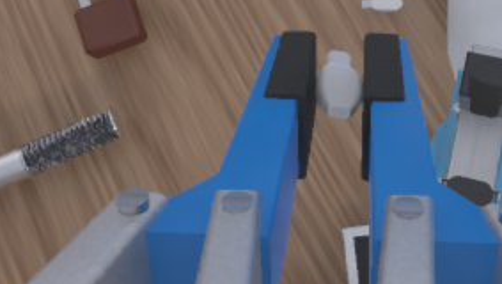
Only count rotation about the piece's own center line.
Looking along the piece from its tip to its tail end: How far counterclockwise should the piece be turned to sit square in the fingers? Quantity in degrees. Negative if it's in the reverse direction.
-11.1
